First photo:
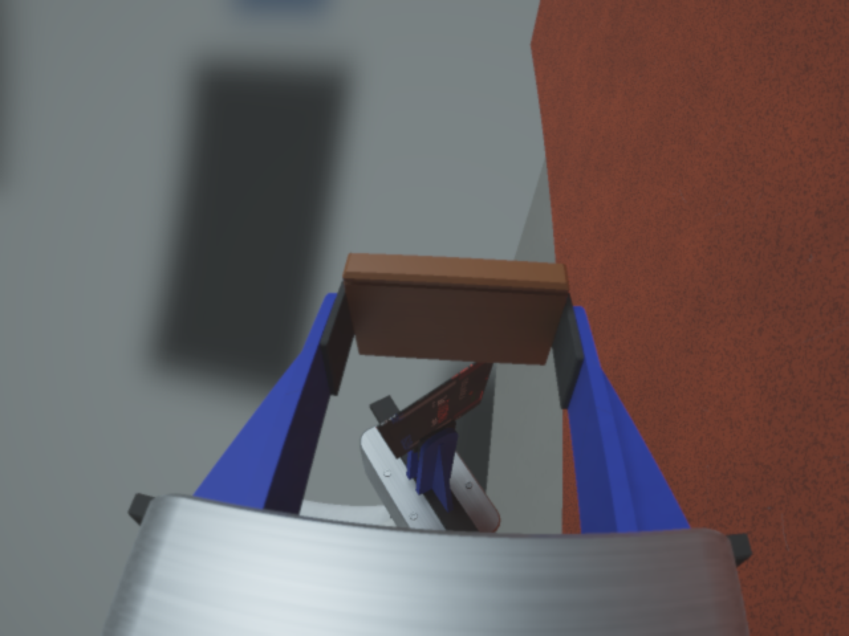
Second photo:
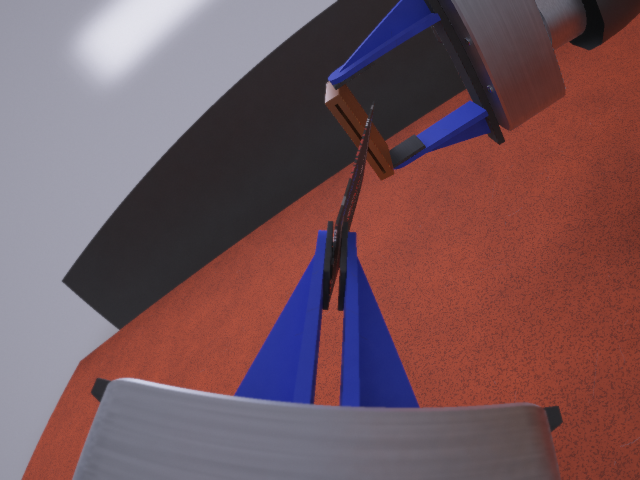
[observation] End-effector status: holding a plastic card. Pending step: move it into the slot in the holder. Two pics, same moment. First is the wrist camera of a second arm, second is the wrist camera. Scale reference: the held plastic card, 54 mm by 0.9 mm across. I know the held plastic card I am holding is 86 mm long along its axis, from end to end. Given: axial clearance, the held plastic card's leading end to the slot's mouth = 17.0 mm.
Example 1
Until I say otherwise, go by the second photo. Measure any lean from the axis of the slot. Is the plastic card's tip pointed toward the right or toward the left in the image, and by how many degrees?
Toward the right, 14°

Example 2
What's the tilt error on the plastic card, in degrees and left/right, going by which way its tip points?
14° right

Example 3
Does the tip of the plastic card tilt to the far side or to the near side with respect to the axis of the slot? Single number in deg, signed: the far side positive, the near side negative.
-6

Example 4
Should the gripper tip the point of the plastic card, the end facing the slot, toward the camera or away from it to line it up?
Away from it

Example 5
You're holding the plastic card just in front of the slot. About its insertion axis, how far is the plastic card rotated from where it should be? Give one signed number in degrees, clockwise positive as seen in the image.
+39°

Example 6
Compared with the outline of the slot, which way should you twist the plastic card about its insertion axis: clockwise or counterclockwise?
Twist it counterclockwise.

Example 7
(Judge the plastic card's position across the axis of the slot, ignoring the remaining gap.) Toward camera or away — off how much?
6.2 mm toward the camera.

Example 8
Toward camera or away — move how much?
6.2 mm away from the camera.

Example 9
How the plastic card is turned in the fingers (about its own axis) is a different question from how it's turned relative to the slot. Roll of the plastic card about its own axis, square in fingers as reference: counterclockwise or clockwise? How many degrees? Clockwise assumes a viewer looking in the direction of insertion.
2 degrees clockwise
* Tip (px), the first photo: (438, 387)
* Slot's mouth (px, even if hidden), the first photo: (452, 349)
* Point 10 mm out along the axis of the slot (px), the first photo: (451, 365)
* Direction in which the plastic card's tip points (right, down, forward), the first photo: [-0.03, -0.41, -0.91]
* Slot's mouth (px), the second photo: (362, 140)
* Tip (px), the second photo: (367, 143)
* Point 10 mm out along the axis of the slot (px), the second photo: (363, 148)
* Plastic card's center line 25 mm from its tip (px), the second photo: (359, 171)
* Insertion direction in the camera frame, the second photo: [0.04, -0.67, 0.74]
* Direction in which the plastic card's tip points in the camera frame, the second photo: [0.25, -0.75, 0.61]
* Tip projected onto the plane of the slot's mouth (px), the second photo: (365, 130)
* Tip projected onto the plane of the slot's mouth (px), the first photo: (438, 361)

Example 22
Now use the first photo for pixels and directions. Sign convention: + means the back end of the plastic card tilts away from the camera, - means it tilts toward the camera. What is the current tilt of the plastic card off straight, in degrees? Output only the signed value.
+15
